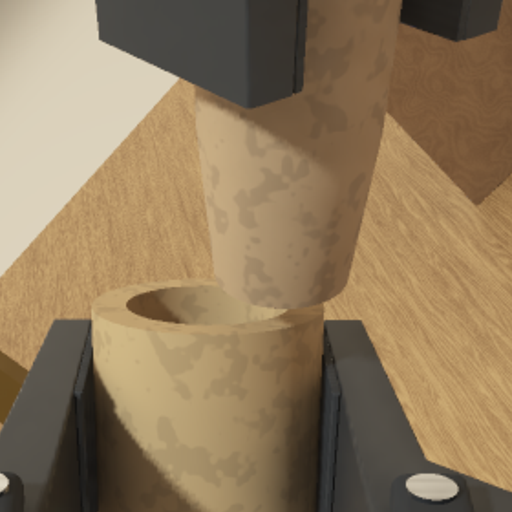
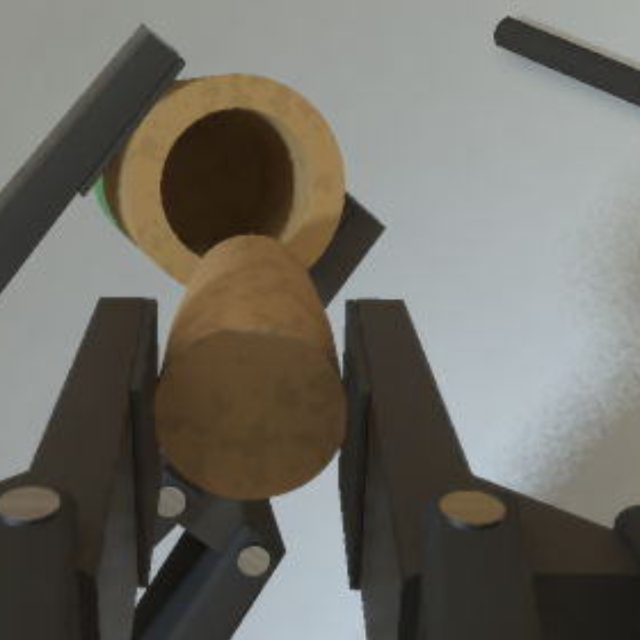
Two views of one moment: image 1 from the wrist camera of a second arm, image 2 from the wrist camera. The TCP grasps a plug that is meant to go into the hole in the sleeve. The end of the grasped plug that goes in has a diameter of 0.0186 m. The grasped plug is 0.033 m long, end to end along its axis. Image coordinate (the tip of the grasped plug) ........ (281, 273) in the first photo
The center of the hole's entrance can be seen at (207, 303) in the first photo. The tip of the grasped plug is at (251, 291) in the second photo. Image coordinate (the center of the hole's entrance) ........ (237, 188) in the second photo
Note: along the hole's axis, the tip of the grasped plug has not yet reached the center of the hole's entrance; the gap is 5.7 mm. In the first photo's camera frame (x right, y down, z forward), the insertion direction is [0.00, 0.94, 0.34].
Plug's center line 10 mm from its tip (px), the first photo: (285, 189)
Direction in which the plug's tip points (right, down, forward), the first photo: [0.00, 0.79, 0.62]
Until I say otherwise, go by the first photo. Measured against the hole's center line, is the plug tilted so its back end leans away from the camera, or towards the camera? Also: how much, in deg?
18° towards
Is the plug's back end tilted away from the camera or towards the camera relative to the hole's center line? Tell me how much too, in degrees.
18° towards
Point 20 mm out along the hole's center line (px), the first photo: (208, 131)
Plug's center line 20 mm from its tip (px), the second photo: (250, 359)
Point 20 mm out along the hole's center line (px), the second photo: (271, 199)
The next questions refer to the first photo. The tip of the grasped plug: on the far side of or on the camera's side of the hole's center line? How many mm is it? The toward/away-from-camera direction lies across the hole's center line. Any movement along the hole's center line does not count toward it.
8.9 mm to the camera's side
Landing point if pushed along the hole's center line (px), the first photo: (279, 324)
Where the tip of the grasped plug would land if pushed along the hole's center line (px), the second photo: (242, 285)
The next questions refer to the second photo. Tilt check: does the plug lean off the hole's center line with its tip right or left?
Right
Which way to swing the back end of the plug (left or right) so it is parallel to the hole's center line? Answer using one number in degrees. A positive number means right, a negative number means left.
11
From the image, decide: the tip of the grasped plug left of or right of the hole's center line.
Right
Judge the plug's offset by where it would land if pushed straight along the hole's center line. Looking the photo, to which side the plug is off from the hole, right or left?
Right
